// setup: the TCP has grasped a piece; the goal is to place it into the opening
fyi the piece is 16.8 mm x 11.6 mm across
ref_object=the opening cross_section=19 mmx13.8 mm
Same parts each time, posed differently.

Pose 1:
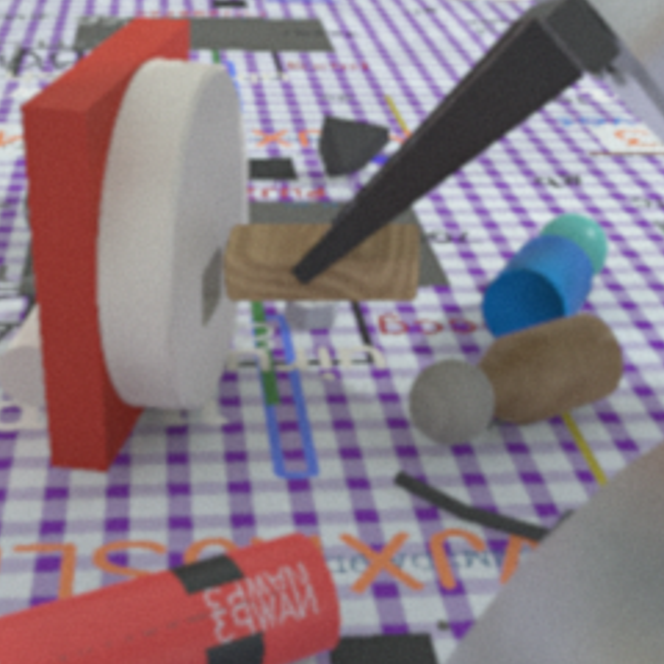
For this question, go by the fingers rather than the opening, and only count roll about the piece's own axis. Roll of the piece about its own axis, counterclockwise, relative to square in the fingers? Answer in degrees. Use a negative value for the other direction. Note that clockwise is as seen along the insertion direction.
19
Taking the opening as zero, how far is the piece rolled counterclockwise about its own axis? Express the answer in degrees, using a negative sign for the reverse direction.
7
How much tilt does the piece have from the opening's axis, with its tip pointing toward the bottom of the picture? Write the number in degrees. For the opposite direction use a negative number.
5
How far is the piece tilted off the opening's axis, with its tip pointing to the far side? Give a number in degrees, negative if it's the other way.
-2
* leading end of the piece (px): (228, 261)
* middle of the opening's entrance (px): (211, 287)
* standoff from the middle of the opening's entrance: 0.4 cm

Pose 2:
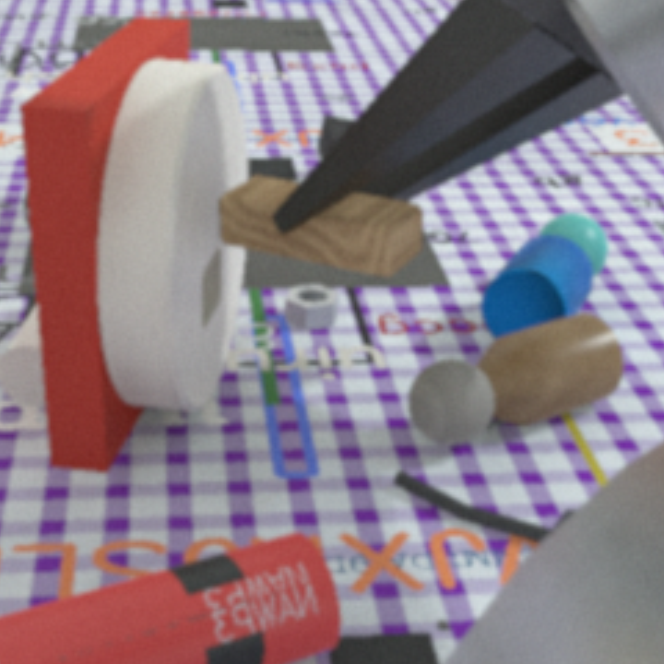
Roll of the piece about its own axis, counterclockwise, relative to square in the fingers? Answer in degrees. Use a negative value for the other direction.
22
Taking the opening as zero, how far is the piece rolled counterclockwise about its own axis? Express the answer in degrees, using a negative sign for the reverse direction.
1
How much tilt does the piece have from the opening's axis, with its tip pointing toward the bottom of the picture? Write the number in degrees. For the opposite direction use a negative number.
-6
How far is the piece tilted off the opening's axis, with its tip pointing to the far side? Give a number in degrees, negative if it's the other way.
18
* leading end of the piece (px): (236, 208)
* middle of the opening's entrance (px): (211, 287)
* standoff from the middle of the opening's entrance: 0.4 cm

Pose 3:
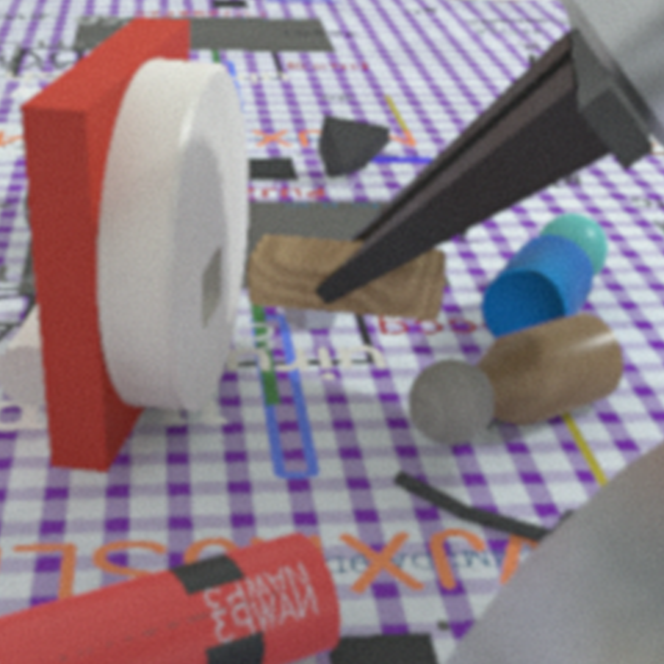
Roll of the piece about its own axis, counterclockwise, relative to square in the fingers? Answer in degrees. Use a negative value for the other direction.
2
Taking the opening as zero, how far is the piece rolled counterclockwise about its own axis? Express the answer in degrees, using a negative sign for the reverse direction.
-3
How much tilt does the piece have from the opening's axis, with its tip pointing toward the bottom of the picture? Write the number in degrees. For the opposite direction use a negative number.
0
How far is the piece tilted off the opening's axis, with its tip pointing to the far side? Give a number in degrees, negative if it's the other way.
0
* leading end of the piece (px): (254, 268)
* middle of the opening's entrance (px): (211, 287)
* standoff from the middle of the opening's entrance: 1.0 cm

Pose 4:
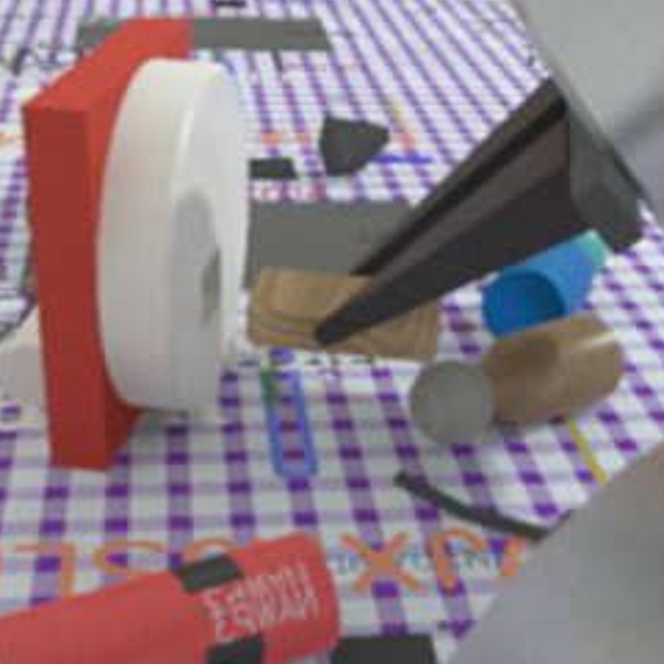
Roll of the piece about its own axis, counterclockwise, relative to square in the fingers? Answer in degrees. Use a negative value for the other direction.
8
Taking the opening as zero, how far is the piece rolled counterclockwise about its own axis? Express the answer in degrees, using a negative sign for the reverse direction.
8
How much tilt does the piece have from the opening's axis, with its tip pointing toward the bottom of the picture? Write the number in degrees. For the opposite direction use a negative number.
0
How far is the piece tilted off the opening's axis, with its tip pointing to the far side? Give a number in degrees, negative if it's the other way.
0
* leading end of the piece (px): (252, 306)
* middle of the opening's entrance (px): (211, 287)
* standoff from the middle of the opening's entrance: 1.0 cm

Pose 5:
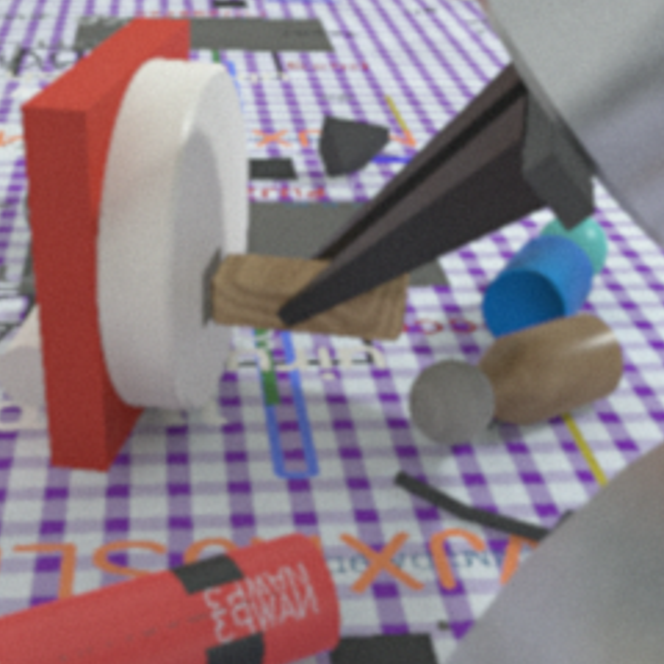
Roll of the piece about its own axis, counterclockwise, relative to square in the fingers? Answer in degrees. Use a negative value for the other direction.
0
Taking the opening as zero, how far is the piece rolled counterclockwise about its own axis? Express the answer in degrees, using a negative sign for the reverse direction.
0
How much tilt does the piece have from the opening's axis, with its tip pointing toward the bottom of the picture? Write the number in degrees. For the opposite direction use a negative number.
0
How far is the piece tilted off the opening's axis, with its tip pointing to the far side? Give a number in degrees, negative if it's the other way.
0
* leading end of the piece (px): (218, 288)
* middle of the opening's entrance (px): (211, 287)
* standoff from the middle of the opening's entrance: 0.2 cm

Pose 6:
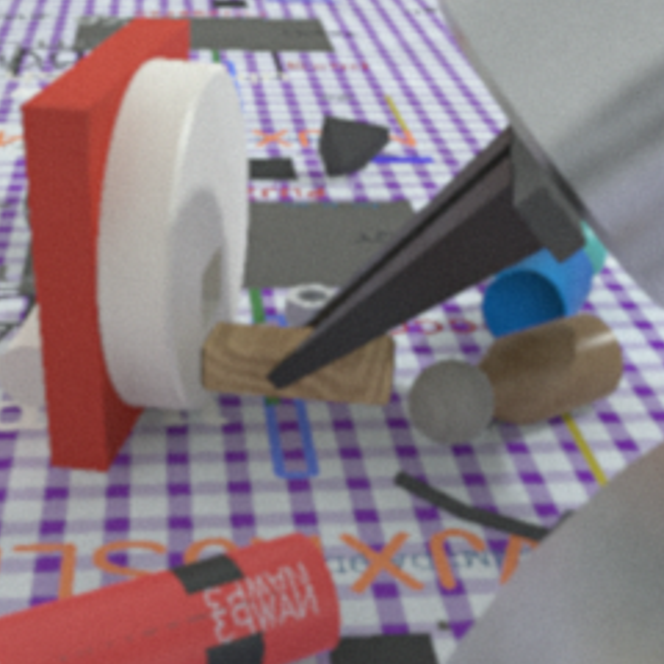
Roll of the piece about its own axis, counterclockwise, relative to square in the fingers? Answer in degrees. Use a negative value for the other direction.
2
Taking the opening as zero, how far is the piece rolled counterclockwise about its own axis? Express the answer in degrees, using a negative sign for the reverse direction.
-6
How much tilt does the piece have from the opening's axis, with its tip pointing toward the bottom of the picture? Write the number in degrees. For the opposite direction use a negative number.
1
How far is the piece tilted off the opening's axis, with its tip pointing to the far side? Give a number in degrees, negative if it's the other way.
-1
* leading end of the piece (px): (208, 355)
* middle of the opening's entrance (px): (211, 287)
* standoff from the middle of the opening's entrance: 0.0 cm

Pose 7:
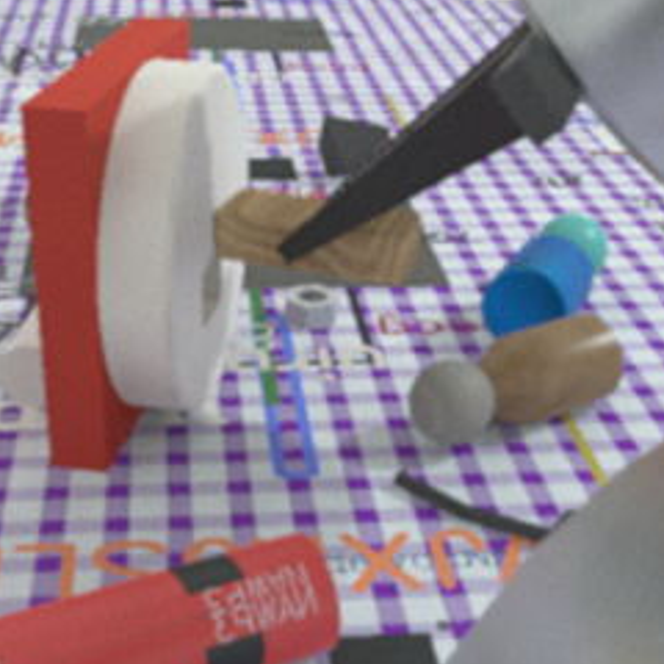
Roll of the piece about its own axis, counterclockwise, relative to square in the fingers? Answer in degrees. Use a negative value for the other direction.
0
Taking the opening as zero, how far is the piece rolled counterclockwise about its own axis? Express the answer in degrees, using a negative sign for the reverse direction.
-1
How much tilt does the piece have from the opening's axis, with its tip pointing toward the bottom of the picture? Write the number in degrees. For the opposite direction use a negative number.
-3
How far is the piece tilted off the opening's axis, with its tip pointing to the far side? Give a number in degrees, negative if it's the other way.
8
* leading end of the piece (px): (226, 222)
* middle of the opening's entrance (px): (211, 287)
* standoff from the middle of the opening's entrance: 0.3 cm

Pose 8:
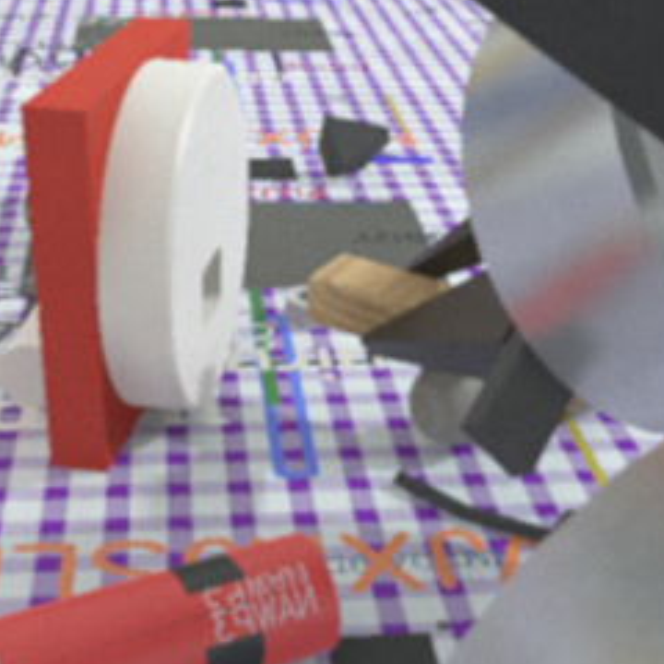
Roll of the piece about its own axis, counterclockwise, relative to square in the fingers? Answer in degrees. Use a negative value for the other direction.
-26
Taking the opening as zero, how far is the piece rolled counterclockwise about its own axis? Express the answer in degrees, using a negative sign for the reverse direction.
1
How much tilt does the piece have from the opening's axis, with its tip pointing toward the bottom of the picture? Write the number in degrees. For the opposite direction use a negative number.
-10
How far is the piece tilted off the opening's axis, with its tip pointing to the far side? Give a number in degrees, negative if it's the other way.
18
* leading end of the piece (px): (323, 286)
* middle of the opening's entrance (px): (211, 287)
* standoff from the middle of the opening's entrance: 2.4 cm
